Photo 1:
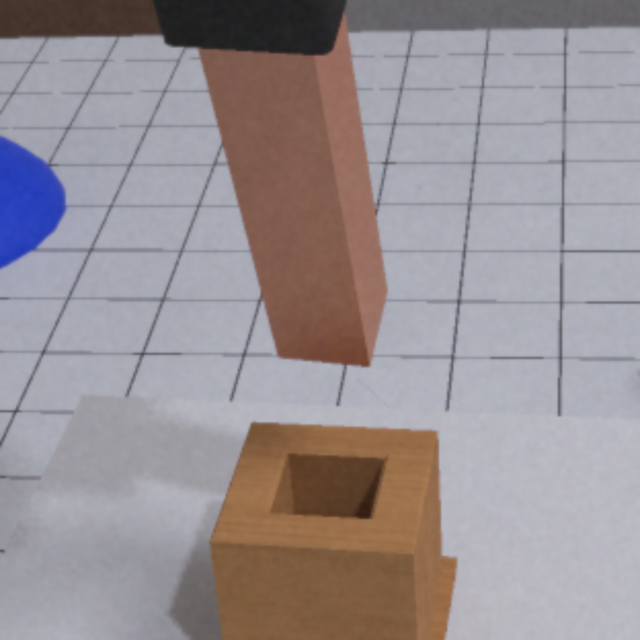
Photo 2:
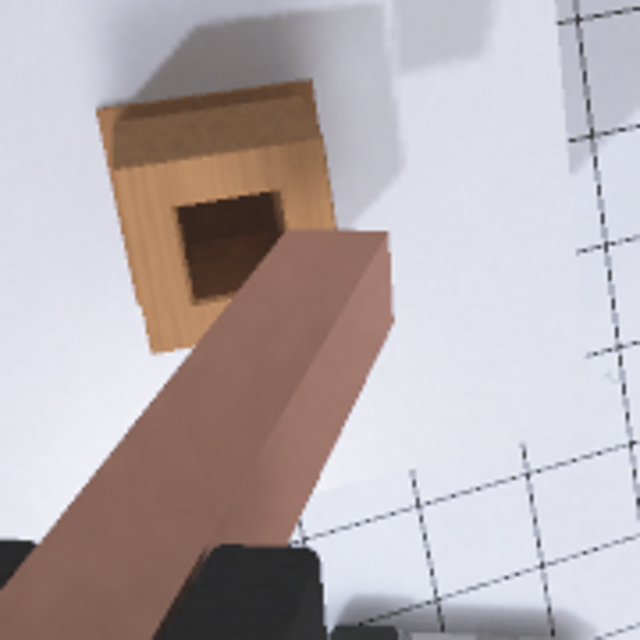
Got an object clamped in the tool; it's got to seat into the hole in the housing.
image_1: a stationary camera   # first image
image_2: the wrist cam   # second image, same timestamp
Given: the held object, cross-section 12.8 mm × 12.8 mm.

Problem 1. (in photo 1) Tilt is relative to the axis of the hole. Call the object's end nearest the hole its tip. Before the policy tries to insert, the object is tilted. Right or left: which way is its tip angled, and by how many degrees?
Right, 4 degrees
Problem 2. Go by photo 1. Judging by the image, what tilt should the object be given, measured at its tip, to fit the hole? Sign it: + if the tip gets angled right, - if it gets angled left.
-4°
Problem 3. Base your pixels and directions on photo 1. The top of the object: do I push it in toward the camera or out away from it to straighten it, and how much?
Out away from the camera, 22 degrees
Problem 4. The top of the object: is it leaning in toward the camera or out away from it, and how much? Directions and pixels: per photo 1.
In toward the camera, 22 degrees
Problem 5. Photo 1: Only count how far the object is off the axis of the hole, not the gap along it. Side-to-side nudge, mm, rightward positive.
-2 mm
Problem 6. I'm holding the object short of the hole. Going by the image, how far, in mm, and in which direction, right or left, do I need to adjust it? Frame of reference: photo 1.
2 mm, left
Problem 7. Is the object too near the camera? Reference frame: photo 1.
No
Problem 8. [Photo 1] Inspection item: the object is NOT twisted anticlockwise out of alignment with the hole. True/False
True
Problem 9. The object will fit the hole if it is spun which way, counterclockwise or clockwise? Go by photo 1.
counterclockwise
